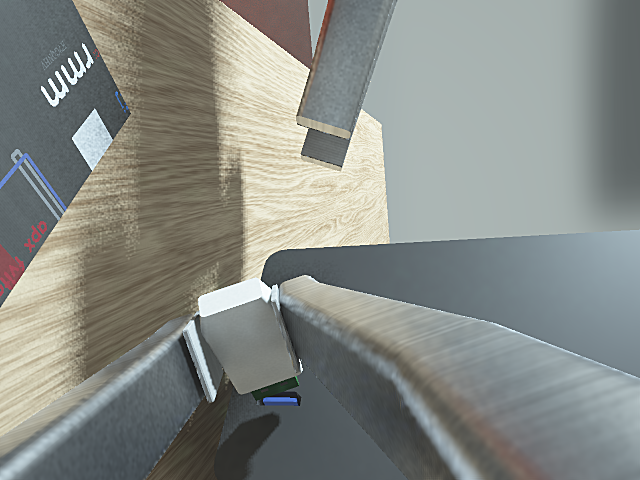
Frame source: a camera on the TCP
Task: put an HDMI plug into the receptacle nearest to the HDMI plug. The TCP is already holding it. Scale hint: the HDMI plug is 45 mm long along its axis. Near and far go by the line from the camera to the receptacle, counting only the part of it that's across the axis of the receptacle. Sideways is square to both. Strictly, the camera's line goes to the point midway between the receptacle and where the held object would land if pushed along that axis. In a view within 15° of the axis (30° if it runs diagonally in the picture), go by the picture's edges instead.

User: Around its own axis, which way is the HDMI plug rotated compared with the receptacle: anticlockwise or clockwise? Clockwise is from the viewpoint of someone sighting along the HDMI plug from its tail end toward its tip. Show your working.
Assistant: Across its tip, its midline runs from x=255, y=395 to x=297, y=380
Matched to the receptacle, that would run from x=255, y=387 to x=298, y=387
So it's rolled about 22° anticlockwise
So: anticlockwise

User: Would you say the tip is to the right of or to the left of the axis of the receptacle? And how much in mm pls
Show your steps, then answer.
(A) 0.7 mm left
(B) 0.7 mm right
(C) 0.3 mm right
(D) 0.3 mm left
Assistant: Tip at x=276, y=387, receptacle at x=279, y=398
Gap along the axis ≈ 5.7 mm
Pushed straight in, it lands at x=281, y=396
Its miss has a component of 2.3 px to the right
Scale that way ≈ 3.21 px/mm
Offset = 2.3 / 3.21 = 0.7 mm
So: B
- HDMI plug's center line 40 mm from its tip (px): x=236, y=310
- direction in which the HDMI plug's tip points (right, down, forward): [0.20, 0.70, 0.69]
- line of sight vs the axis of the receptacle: 32°
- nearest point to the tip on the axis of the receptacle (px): x=274, y=389
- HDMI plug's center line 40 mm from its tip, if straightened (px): x=236, y=310
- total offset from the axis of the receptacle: 0.8 mm
